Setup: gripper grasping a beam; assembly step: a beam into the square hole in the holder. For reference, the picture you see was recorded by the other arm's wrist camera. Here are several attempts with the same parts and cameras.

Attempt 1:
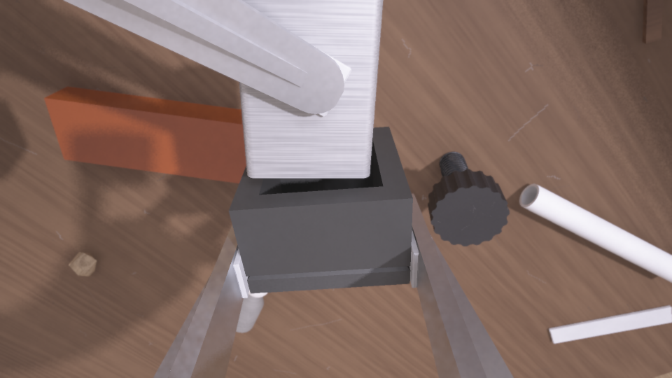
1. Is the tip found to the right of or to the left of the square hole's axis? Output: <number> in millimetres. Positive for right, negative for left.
-3
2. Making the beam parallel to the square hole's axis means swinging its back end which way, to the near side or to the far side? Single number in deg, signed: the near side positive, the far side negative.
2.7
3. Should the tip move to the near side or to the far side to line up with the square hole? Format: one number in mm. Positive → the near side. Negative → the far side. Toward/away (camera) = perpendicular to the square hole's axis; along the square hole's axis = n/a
-1
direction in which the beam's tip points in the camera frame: [-0.03, 0.88, 0.48]

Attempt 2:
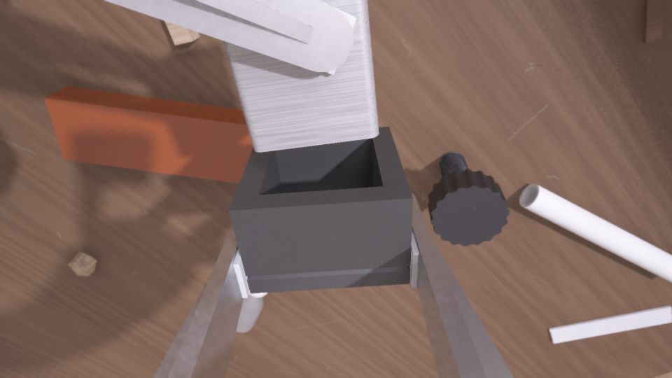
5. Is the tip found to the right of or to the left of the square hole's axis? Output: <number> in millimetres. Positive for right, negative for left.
0
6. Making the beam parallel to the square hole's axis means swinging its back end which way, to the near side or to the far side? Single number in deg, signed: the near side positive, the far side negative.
-1.5
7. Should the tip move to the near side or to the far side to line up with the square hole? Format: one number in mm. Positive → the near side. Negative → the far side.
0
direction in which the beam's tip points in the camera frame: [0.14, 0.83, 0.55]

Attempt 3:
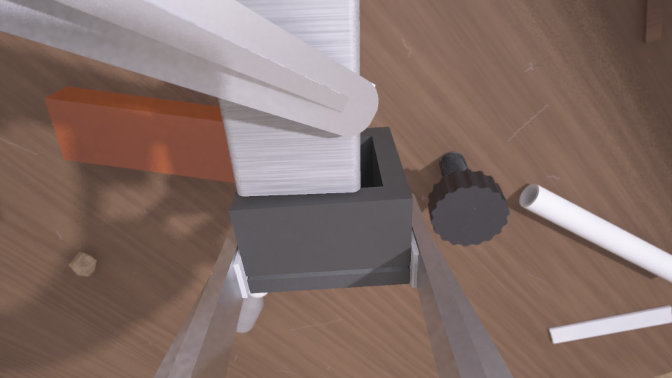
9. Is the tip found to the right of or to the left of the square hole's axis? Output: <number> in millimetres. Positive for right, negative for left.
-5
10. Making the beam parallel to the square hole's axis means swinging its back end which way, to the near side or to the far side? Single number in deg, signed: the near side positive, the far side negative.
-0.4
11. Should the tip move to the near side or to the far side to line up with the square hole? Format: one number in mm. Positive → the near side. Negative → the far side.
-3
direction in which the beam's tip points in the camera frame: [0.04, 0.85, 0.53]

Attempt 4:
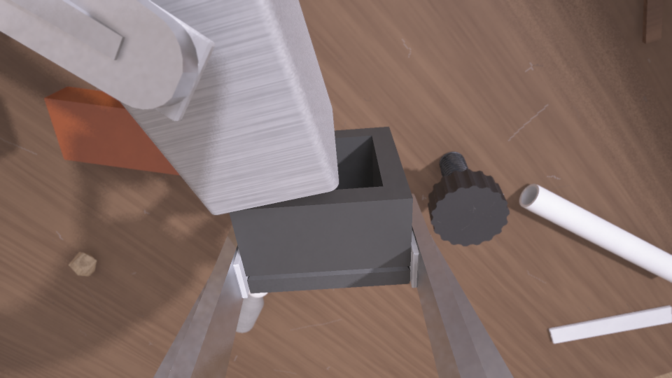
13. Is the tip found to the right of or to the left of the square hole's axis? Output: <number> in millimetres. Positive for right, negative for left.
-12
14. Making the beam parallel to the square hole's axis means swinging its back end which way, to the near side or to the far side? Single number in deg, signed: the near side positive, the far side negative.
-16.7
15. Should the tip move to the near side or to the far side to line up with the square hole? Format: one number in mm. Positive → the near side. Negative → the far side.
-11
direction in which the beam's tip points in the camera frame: [0.24, 0.62, 0.75]

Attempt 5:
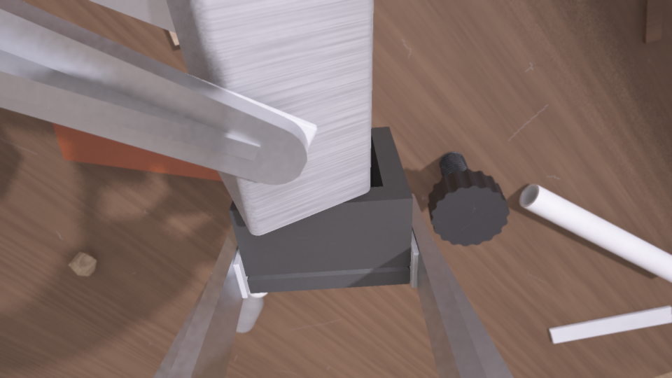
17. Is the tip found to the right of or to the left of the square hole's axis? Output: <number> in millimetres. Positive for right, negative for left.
-9
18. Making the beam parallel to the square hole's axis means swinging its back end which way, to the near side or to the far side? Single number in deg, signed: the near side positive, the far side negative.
-8.8
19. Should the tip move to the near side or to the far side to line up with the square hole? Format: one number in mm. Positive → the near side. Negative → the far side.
-12
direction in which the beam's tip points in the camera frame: [0.04, 0.76, 0.65]

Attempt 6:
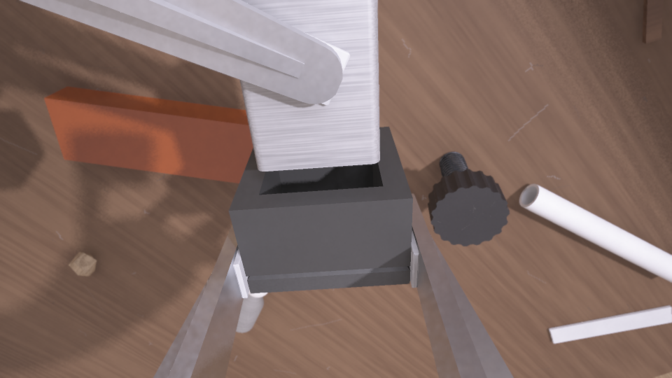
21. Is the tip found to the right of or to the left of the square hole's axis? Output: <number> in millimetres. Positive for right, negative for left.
0
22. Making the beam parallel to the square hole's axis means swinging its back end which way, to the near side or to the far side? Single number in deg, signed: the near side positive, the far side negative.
0.0
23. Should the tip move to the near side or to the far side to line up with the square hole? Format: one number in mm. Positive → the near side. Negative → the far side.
0
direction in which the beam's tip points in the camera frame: [0.07, 0.85, 0.52]

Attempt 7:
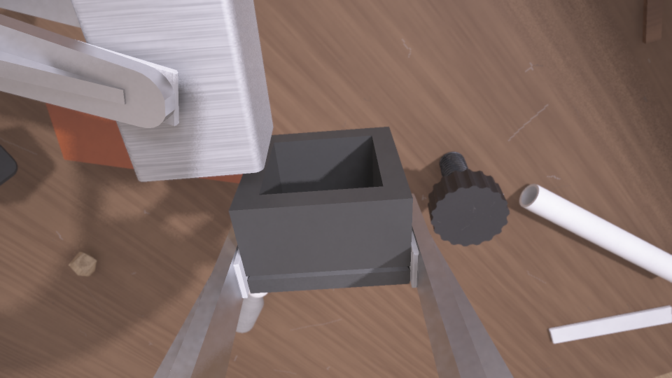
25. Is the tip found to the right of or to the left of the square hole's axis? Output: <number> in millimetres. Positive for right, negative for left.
-28
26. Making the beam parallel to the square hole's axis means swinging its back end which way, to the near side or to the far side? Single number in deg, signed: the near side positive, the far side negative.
0.2
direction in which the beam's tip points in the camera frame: [0.06, 0.85, 0.52]

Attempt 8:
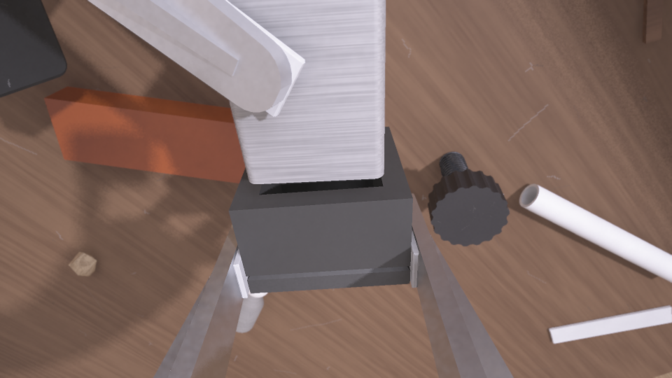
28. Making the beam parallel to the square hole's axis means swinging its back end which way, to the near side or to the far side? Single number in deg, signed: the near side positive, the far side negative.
-5.7
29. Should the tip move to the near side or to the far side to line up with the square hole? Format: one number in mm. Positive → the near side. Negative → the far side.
-10
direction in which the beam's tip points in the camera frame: [0.07, 0.79, 0.61]
